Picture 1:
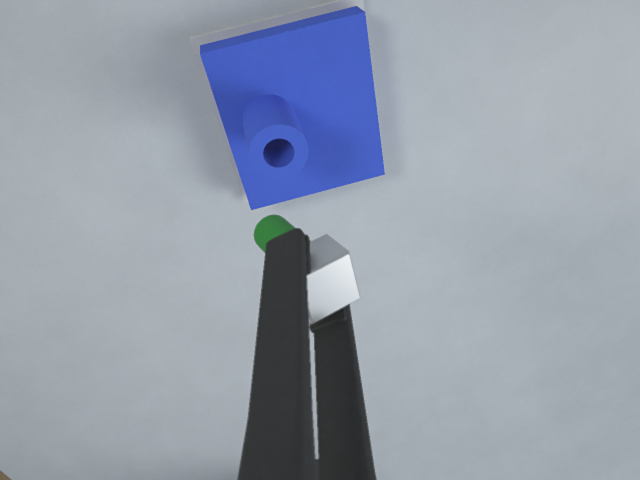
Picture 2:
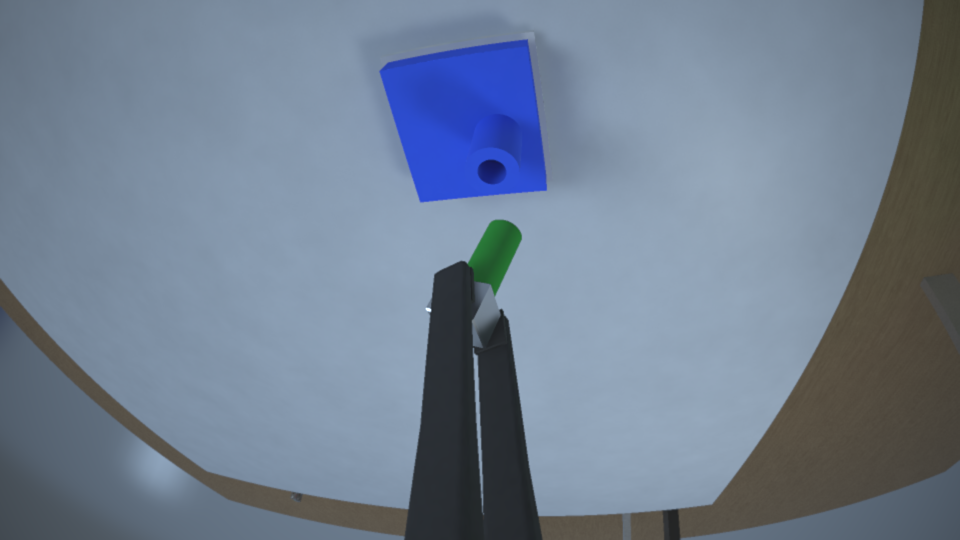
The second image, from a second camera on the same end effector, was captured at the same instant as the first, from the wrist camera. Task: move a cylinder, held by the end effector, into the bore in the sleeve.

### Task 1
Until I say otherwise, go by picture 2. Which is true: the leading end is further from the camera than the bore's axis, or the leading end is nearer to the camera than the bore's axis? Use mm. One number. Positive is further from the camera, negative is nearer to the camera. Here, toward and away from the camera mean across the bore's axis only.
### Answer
-6.1
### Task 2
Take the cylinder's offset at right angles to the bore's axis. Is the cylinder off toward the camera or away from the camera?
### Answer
toward the camera
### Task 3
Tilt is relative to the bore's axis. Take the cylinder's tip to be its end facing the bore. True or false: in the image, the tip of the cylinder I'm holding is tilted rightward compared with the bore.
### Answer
True
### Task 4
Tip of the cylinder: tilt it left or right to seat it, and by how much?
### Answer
Left by 16°
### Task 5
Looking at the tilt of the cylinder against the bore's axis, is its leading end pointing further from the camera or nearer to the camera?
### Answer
nearer
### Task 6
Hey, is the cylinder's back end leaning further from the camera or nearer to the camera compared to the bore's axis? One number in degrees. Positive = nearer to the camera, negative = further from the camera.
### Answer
-11
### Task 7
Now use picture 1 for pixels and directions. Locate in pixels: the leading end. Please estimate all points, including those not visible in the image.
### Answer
(270, 231)
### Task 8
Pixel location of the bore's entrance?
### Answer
(278, 153)
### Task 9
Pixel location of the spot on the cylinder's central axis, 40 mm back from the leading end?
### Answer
(328, 287)
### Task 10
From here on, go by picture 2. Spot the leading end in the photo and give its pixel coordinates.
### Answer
(506, 230)
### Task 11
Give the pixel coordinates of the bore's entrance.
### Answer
(491, 172)
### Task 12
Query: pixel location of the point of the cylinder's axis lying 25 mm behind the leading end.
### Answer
(477, 287)
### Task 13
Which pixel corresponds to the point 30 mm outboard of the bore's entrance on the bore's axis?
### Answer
(484, 212)
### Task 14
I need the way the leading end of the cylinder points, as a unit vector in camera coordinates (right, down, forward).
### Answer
[0.38, -0.74, 0.55]
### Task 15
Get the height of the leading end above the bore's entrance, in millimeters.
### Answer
46.5 mm
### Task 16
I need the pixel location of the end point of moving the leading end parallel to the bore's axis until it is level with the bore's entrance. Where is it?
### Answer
(512, 162)
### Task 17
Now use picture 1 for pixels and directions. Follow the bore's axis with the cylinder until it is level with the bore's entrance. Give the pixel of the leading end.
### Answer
(257, 167)
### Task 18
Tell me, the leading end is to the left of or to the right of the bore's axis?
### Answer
left
